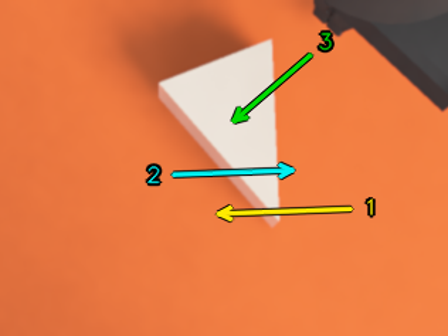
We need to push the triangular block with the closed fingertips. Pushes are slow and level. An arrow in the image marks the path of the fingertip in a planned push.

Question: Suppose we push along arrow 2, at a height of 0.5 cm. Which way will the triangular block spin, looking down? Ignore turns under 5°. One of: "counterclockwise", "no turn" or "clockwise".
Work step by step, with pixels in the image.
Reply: The push goes from [173, 174] to [291, 170].
In the image, it goes mostly right.
The center of mass is at [234, 120]. Projected to the push's height, it's at [232, 125].
The push's line passes below the center of mass.
Pushing right, below the center of mass, turns it counterclockwise.
Answer: counterclockwise
